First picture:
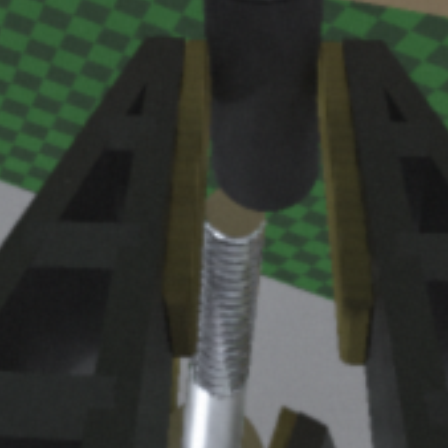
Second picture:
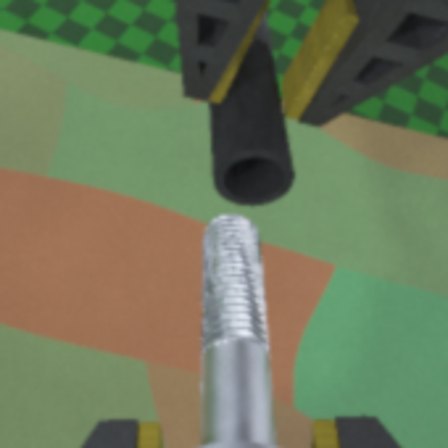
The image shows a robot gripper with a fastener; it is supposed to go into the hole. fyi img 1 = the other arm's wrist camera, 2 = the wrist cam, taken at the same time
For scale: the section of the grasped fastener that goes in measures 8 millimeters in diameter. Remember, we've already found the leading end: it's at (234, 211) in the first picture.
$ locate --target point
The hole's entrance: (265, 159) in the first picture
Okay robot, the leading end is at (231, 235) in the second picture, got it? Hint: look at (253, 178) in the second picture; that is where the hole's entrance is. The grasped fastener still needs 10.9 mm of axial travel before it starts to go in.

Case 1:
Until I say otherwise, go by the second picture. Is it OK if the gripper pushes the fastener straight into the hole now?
No. Swing the fastener's rear end 12° away from the camera, pivoting on its leading end. Shift the fastener 4 mm right. Then slide it straight in.
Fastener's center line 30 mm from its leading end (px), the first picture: (214, 407)
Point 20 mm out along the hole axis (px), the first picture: (267, 272)
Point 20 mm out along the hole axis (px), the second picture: (266, 289)
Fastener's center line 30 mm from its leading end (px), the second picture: (237, 415)
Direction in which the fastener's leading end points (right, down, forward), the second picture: [0.07, -0.47, 0.88]
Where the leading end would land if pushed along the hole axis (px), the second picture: (226, 179)
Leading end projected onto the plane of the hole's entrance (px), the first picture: (232, 147)
